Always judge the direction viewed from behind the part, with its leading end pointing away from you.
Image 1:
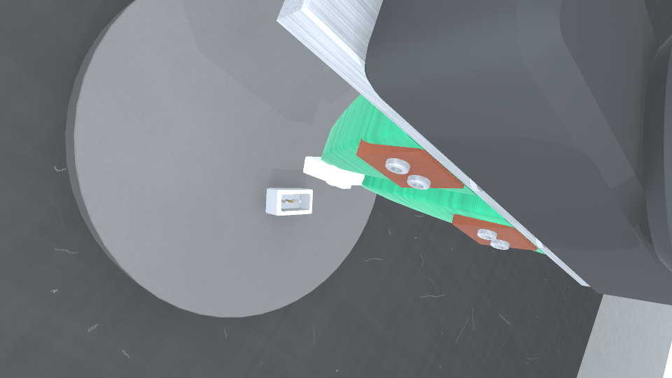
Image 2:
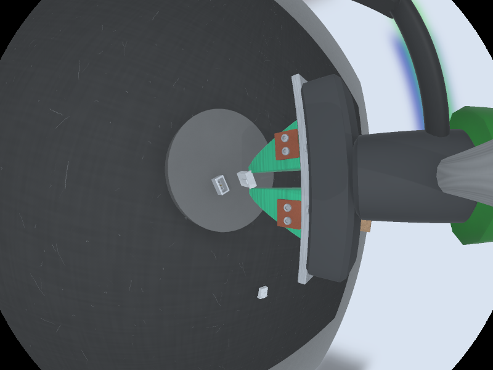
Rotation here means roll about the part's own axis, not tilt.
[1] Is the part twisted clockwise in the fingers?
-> No
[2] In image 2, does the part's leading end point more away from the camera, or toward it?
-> Away
